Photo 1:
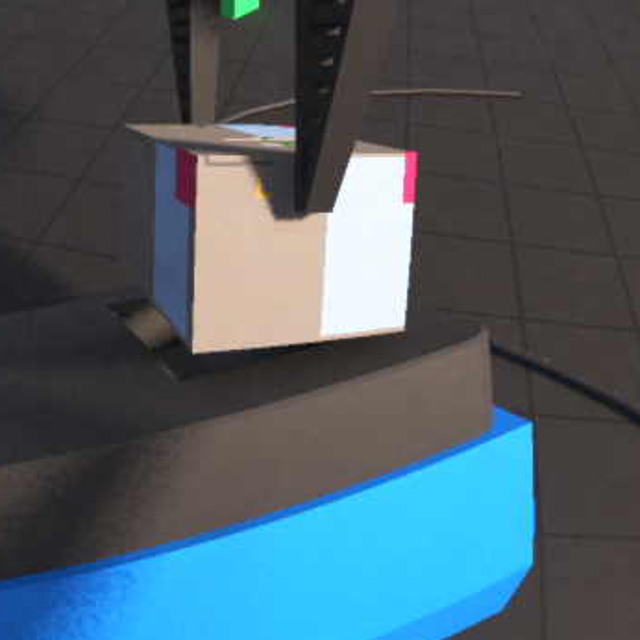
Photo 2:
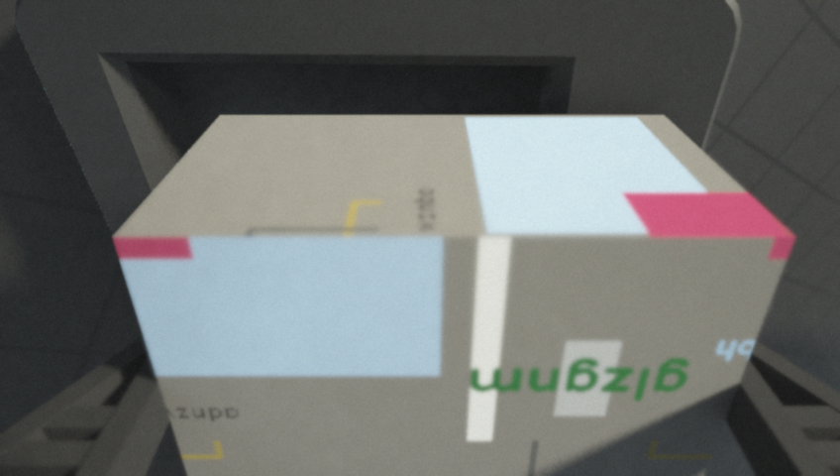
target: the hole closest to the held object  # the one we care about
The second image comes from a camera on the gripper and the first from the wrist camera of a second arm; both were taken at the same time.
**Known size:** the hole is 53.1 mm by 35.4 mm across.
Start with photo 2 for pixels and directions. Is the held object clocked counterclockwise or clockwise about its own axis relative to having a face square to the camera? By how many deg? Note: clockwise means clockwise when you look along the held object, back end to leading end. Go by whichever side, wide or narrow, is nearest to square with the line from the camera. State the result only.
clockwise, 4 degrees

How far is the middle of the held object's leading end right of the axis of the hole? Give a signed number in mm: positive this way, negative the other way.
+13.5

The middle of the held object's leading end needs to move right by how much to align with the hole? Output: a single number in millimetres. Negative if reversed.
-13.5

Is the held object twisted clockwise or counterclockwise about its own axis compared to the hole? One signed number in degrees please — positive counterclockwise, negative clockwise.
-1

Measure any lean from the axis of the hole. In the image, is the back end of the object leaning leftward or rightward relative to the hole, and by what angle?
Rightward, 3°

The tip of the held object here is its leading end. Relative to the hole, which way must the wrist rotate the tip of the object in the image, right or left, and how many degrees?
Right, 3 degrees

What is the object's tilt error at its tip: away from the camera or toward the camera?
The tip is off by 10° away from the camera.

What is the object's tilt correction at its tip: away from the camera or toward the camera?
The tip needs 10° toward the camera.
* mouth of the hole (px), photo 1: (233,314)
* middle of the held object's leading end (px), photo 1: (244,294)
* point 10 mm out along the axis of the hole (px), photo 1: (226,264)
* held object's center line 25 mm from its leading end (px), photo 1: (249,150)
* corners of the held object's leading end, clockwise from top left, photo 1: (120,262), (277,255), (403,330), (192,353)
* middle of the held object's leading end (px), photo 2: (439,239)
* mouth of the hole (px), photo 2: (346,192)
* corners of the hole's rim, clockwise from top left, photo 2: (118,68), (555,73), (528,291), (196,277)
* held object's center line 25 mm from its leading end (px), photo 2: (447,378)
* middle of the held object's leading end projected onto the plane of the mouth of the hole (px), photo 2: (442,206)
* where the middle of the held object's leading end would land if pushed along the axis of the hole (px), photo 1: (249,333)

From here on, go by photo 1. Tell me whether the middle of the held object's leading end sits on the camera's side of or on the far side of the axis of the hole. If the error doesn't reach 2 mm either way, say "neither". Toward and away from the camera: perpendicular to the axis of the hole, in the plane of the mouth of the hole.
camera's side

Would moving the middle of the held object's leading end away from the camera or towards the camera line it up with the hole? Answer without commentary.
away
